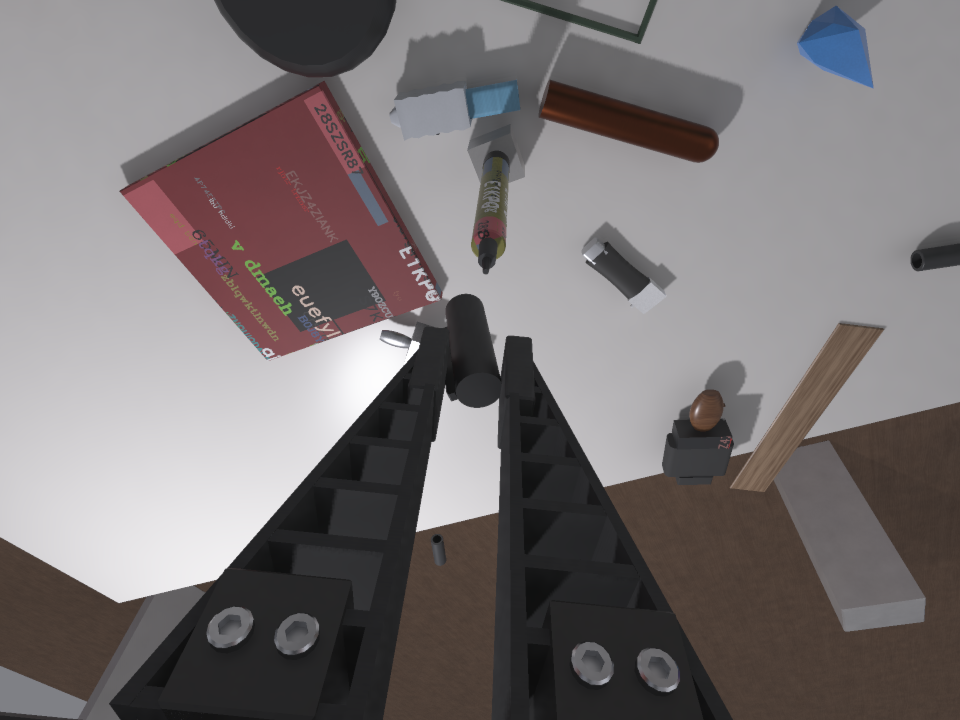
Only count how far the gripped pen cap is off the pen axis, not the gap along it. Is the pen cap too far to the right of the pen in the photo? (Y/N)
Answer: N
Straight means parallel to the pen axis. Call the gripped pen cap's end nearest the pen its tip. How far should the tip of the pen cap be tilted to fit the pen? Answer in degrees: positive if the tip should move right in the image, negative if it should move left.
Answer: +10.4°
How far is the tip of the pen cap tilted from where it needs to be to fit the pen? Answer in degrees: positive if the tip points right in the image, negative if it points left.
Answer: -10.4°
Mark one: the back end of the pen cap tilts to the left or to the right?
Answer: right
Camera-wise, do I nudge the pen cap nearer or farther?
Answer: nearer
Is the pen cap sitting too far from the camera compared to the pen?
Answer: Yes
